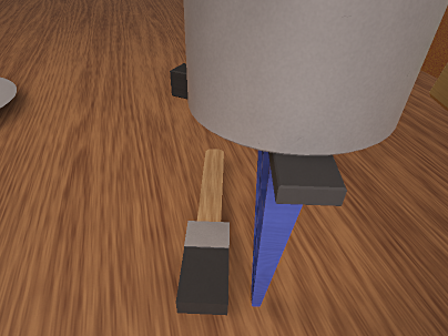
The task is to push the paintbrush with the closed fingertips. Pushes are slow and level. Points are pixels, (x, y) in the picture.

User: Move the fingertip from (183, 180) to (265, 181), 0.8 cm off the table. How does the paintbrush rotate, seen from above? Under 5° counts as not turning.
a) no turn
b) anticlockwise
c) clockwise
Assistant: c
